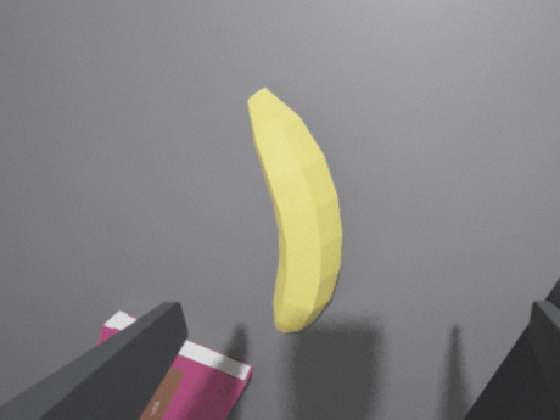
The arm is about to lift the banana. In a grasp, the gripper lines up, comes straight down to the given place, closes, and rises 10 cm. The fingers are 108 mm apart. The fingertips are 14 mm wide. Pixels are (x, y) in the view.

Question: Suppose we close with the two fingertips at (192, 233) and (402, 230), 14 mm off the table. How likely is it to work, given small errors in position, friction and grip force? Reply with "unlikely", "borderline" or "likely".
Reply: borderline
